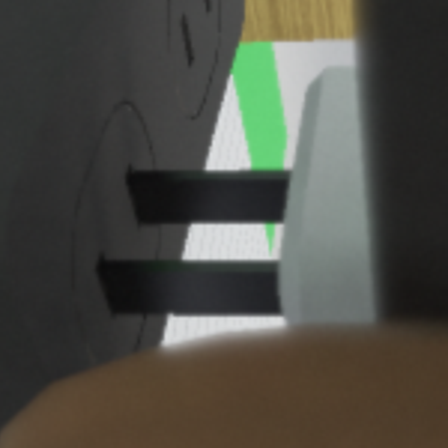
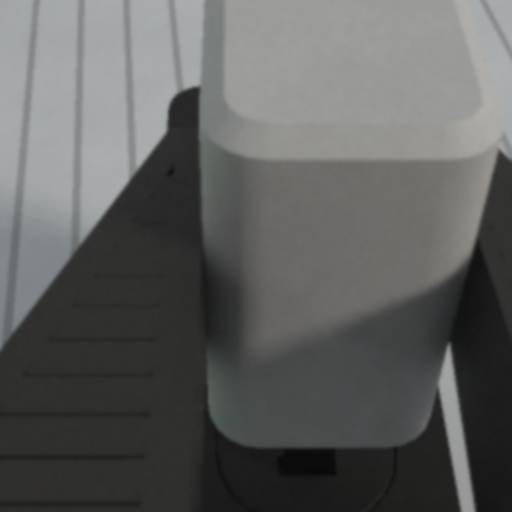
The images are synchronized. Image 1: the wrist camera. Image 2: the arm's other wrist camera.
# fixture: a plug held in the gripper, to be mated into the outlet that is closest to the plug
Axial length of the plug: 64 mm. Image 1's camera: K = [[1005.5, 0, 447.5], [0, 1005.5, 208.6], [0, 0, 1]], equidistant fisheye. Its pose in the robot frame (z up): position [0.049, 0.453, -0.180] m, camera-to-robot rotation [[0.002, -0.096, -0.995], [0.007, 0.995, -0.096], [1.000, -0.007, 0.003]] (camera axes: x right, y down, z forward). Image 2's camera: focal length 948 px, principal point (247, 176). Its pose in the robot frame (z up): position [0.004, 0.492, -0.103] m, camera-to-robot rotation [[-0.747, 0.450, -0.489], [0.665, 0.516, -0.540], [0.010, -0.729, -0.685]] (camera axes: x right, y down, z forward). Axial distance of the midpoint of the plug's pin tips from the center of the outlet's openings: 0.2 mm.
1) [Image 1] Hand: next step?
It's lined up and straight, so push it straight in.
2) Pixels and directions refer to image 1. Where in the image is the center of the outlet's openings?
(121, 239)
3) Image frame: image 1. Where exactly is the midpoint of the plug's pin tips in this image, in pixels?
(122, 241)
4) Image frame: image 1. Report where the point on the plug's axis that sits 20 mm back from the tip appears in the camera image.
(317, 240)
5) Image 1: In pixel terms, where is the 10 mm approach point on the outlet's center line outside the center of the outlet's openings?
(216, 239)
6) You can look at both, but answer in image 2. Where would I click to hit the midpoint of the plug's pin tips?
(304, 422)
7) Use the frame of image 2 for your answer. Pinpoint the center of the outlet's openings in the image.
(304, 422)
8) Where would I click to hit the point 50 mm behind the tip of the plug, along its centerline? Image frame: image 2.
(331, 137)
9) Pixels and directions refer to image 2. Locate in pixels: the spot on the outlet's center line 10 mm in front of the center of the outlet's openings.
(308, 378)
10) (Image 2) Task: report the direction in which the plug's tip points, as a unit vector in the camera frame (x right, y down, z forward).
[-0.01, 0.73, 0.68]
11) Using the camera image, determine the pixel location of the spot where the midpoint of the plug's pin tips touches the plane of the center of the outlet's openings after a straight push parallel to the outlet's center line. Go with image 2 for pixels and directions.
(304, 423)
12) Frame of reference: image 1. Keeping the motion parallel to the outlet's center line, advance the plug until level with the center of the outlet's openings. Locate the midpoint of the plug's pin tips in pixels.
(121, 241)
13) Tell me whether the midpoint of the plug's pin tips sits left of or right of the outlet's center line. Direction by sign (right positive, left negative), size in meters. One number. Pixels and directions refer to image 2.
0.0001
